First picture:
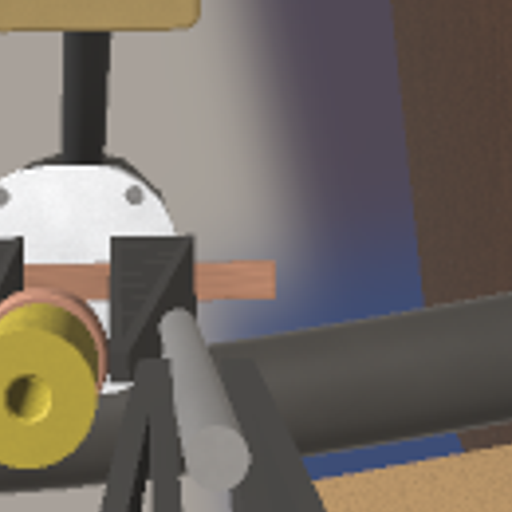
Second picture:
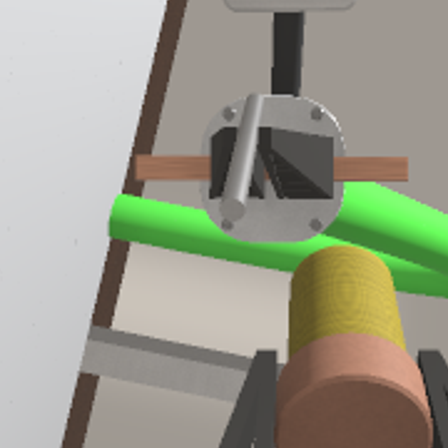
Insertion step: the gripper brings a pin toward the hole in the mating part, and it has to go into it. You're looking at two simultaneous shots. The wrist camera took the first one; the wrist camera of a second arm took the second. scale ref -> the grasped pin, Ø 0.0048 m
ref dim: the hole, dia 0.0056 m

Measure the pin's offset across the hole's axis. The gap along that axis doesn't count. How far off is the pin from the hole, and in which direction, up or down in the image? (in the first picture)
11 mm up
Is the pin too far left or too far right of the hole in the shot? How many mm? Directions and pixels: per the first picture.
Right, 20 mm
